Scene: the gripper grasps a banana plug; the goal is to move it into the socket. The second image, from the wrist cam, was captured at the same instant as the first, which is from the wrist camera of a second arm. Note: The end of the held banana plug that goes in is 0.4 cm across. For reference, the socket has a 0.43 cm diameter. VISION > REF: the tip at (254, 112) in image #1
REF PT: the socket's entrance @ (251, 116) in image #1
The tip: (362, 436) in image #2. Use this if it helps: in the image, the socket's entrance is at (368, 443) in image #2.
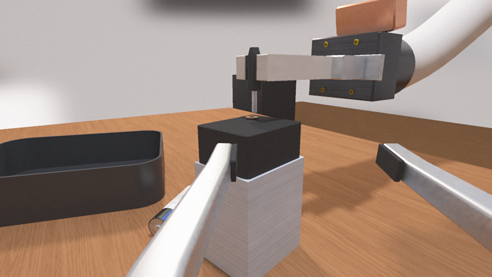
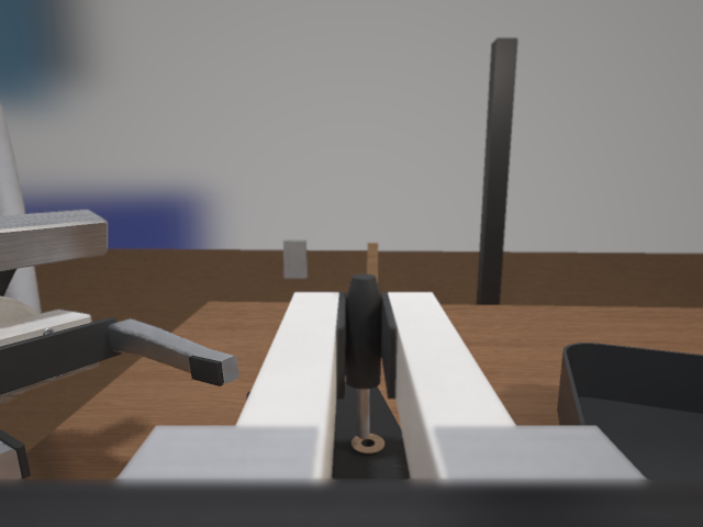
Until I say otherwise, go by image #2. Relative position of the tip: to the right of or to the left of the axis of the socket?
left
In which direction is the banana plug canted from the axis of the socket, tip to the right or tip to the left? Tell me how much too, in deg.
0 degrees
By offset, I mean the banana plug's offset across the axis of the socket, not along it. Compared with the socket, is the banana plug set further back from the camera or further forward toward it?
Further forward
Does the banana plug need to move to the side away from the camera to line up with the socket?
Yes
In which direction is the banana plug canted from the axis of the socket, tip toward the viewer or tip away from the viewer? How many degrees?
toward, 1 degree
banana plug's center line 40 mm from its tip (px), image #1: (254, 60)
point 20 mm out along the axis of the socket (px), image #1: (251, 91)
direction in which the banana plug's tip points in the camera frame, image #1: [0.01, 0.97, 0.26]
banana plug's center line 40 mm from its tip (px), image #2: (363, 309)
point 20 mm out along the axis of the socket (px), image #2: (368, 383)
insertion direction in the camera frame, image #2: [0.00, 0.98, 0.21]
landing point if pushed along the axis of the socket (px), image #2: (362, 446)
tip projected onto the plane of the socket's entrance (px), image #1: (254, 116)
